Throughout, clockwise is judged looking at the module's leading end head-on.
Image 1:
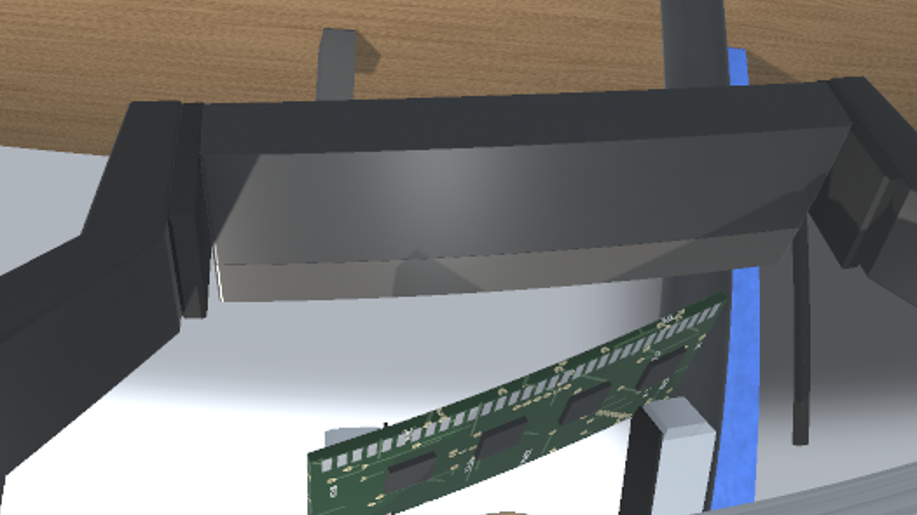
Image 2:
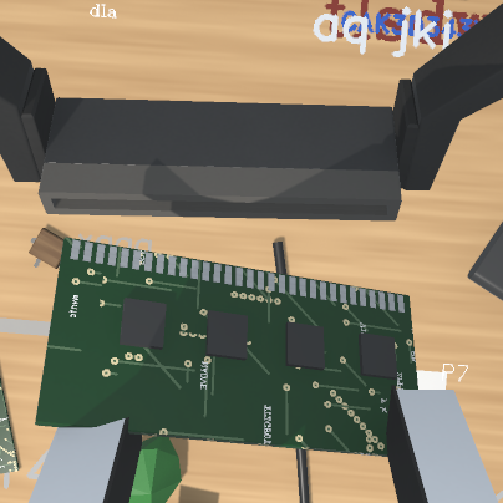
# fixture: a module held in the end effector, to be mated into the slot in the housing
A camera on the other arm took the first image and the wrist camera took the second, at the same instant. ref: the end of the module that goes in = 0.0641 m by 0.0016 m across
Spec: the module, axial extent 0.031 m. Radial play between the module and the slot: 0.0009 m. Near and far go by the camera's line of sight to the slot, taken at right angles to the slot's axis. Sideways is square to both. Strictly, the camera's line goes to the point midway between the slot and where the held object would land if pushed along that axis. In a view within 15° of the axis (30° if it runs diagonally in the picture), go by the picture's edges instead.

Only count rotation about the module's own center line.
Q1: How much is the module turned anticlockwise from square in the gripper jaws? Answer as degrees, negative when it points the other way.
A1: +17.7
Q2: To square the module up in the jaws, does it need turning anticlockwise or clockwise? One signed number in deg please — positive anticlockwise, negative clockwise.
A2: -17.7
